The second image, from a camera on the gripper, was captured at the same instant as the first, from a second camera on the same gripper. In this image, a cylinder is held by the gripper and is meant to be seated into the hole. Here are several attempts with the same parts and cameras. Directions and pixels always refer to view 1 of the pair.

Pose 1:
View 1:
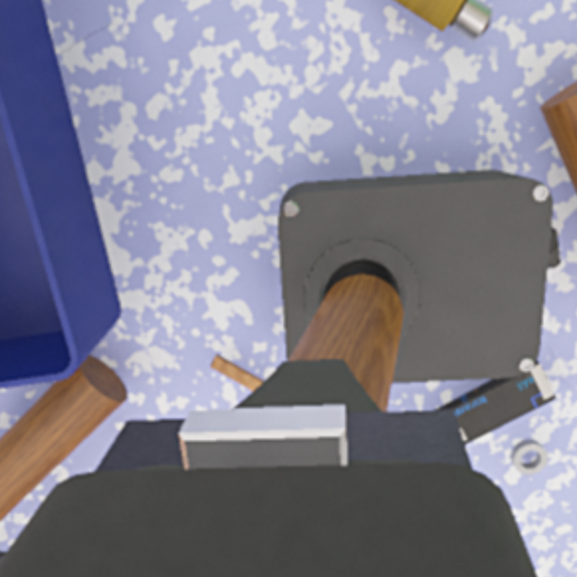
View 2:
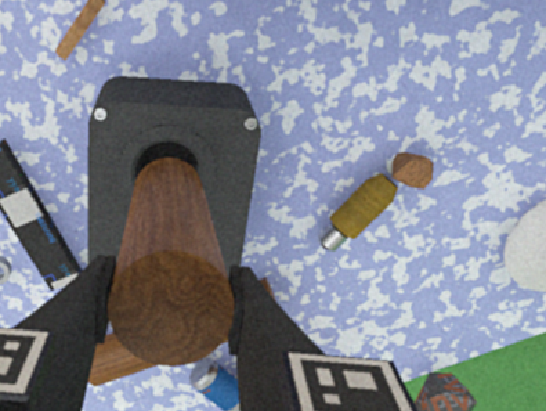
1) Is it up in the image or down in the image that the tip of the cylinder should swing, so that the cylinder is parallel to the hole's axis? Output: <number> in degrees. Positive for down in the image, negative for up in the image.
1
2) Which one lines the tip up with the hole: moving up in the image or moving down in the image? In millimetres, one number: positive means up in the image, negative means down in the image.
0
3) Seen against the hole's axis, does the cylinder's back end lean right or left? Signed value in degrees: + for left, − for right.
11
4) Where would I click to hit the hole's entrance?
[361, 298]
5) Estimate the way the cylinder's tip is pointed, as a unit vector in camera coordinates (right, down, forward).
[0.20, -0.42, 0.88]
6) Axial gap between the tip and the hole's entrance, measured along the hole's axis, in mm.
26 mm

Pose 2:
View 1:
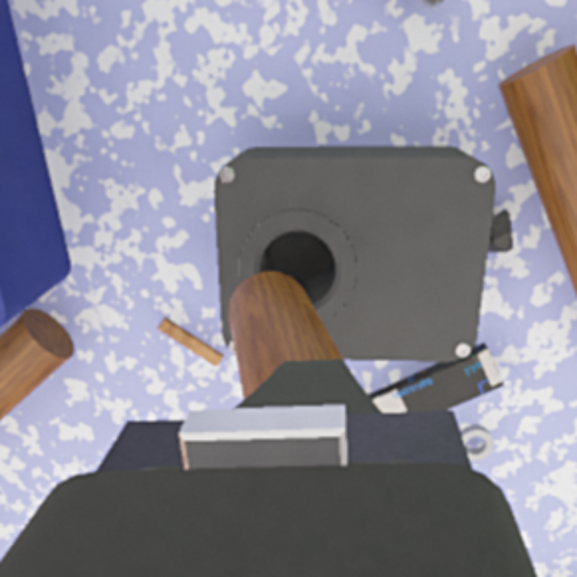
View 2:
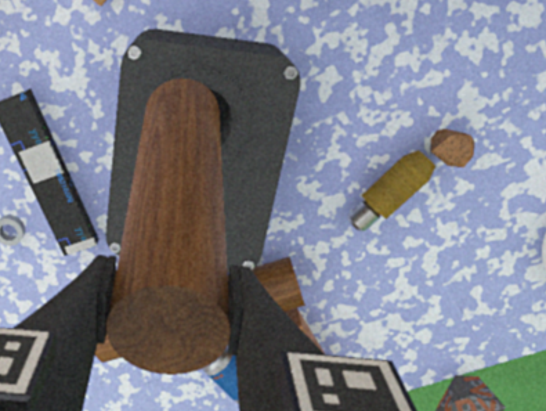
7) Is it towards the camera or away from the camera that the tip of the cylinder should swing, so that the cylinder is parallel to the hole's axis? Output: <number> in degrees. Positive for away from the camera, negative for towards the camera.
-4
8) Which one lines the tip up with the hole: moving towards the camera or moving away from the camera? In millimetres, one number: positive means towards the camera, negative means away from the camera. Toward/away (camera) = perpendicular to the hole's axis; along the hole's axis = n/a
10
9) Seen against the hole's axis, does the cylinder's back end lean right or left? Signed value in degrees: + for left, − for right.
-10
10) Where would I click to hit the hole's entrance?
[297, 271]
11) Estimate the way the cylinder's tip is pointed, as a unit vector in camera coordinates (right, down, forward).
[-0.12, -0.43, 0.89]
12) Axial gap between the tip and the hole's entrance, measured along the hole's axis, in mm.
Unclear from this far: roughly 9 to 37 mm. A closer look would settle it.

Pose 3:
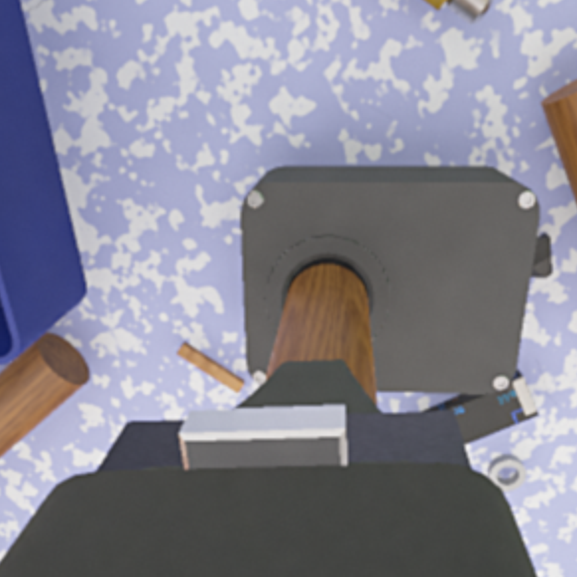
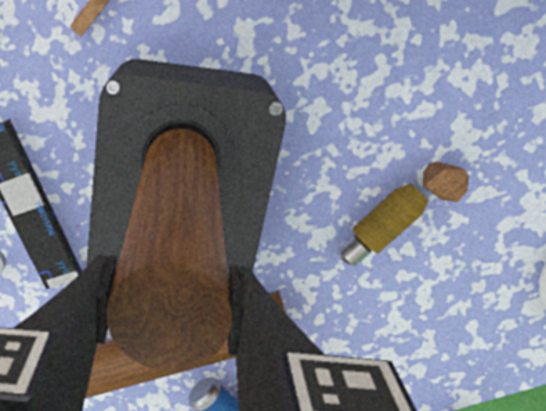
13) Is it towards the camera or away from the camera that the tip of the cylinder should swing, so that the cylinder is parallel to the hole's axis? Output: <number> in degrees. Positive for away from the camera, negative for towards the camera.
0
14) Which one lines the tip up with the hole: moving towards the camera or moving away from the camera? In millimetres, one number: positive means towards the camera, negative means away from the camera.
0
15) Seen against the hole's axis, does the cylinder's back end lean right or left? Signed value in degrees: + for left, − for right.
0
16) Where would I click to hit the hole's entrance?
[327, 300]
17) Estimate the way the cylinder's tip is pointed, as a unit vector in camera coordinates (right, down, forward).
[0.08, -0.46, 0.89]
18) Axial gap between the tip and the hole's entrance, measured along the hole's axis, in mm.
6 mm

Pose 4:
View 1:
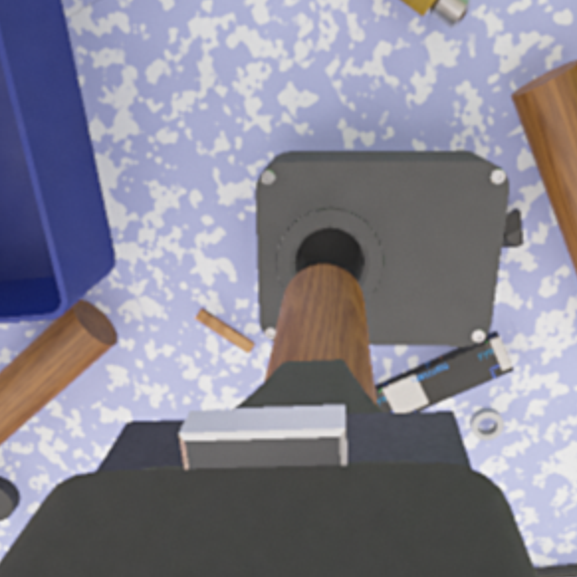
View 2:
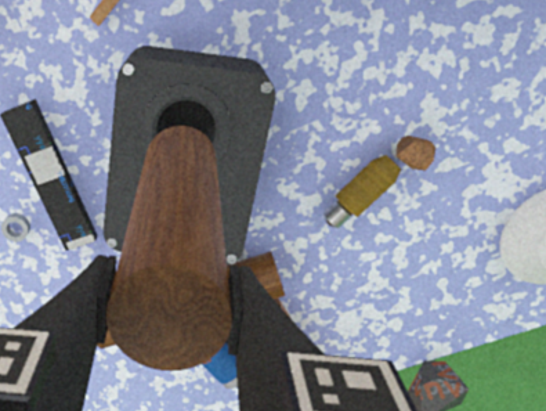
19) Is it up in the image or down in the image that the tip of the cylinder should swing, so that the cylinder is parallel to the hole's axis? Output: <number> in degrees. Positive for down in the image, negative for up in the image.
0
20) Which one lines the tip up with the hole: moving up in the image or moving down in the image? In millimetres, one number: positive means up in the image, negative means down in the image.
2
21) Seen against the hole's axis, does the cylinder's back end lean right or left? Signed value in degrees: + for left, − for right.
0
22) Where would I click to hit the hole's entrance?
[329, 264]
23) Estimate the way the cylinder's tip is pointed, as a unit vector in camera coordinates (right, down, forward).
[0.07, -0.46, 0.89]
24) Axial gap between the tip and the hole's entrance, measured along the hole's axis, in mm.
Unclear from this far: roughly 36 to 67 mm. A closer look would settle it.

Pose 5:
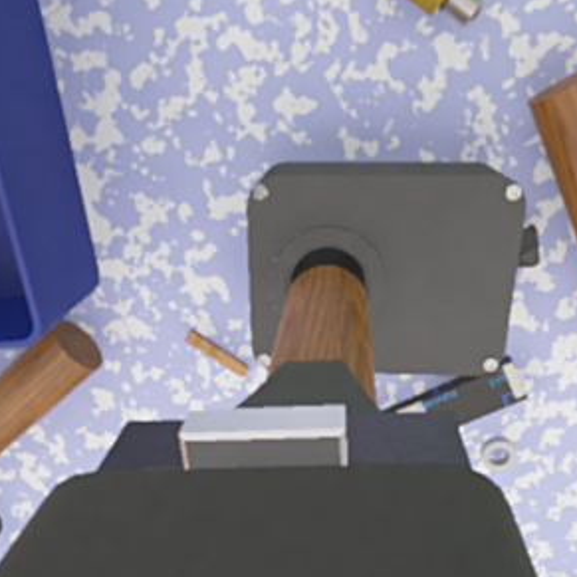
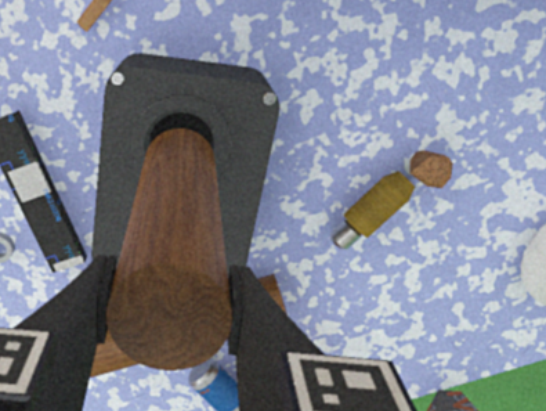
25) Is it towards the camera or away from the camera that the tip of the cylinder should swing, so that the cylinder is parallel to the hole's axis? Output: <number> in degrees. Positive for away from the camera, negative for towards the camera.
0
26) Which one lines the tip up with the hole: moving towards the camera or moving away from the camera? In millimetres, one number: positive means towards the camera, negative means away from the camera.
0
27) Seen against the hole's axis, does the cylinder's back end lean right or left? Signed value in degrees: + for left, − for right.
0
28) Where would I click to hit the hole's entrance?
[327, 286]
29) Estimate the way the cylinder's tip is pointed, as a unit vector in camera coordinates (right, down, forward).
[0.08, -0.45, 0.89]
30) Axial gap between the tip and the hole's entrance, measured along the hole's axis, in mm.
26 mm
